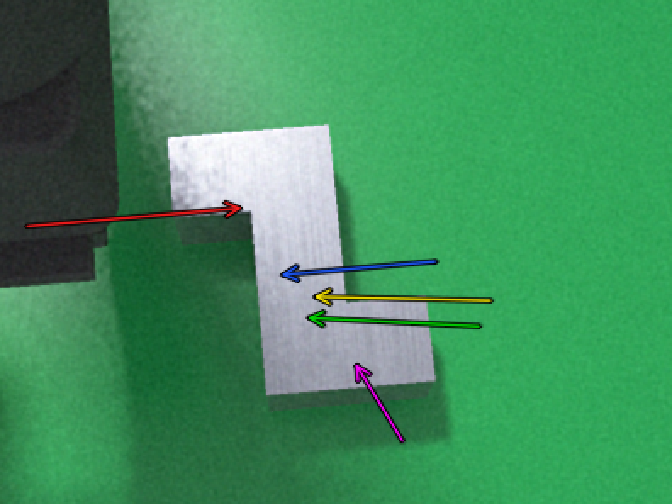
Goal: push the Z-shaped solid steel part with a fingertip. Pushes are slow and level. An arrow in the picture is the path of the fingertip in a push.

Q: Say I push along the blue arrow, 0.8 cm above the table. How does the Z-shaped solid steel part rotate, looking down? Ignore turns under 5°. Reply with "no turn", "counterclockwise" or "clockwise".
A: no turn
